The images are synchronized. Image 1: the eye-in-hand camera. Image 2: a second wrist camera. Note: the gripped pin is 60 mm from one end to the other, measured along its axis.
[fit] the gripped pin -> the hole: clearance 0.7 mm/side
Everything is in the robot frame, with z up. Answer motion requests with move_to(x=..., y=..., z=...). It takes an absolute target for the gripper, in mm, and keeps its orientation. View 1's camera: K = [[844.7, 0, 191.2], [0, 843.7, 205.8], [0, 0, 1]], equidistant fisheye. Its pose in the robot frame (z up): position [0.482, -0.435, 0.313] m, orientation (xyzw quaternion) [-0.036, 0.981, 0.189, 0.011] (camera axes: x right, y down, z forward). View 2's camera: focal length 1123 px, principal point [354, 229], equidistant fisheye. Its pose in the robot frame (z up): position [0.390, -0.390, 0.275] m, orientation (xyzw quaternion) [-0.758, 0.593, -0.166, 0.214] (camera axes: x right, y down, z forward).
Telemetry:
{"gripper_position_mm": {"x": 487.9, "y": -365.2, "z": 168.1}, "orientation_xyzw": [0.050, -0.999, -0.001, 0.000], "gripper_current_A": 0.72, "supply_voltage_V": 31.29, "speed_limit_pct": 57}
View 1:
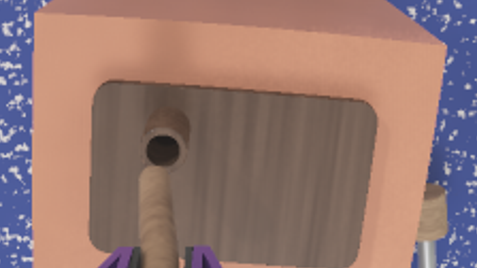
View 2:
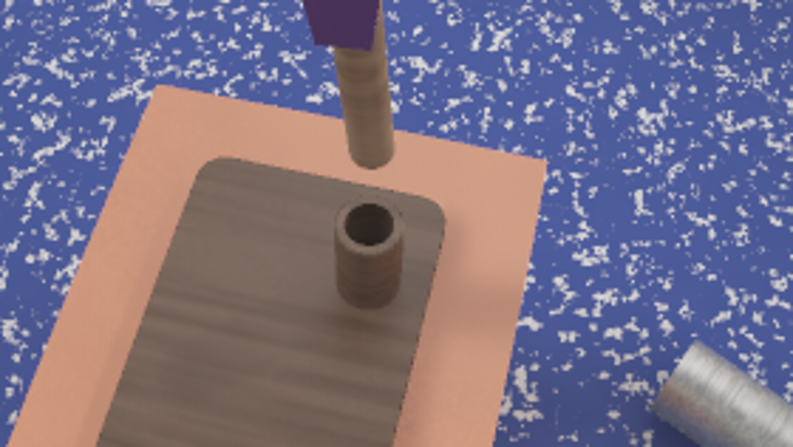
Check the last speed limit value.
57%
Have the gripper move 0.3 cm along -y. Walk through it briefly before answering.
Now at {"x": 487.9, "y": -365.2, "z": 168.1}
Move by {"x": 0.0, "y": -3.0, "z": 0.0}
x: 487.9 + 0.0 = 487.9
y: -365.2 - 3.0 = -368.2
z: 168.1 + 0.0 = 168.1
So: move_to(x=487.9, y=-368.2, z=168.1)
